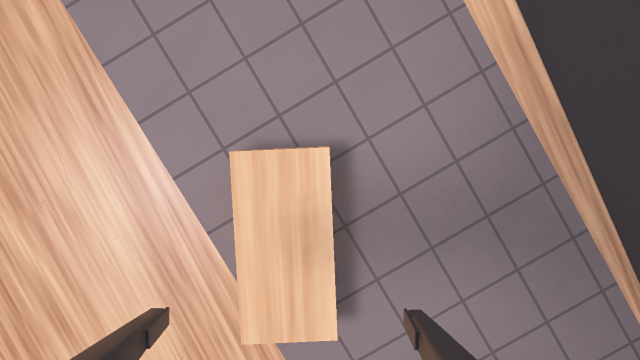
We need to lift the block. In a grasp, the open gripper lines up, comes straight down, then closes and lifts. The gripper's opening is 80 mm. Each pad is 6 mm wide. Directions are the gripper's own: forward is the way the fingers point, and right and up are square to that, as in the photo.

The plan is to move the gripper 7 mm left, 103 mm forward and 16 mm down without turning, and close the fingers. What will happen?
It's held firmly, and lifts cleanly.

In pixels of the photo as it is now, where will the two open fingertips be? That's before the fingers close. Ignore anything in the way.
[217, 272] and [357, 273]

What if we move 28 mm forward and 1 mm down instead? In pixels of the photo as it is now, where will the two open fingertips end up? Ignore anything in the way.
[192, 290] and [390, 292]

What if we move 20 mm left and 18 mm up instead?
[110, 263] and [346, 265]

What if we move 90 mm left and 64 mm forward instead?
[26, 262] and [191, 263]

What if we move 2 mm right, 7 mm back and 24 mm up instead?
[167, 252] and [415, 254]
